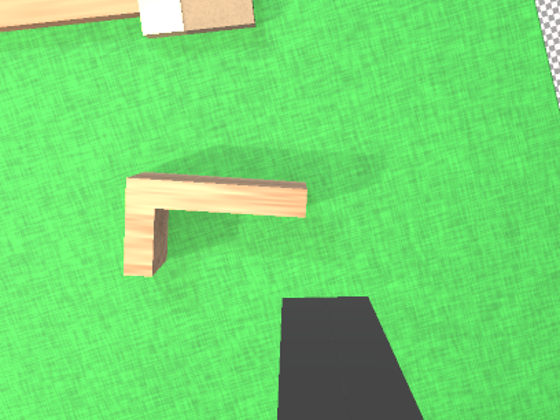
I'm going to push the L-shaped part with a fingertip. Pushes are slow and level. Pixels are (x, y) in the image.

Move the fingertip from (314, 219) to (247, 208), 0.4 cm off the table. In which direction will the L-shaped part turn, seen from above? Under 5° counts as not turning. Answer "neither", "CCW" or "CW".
neither
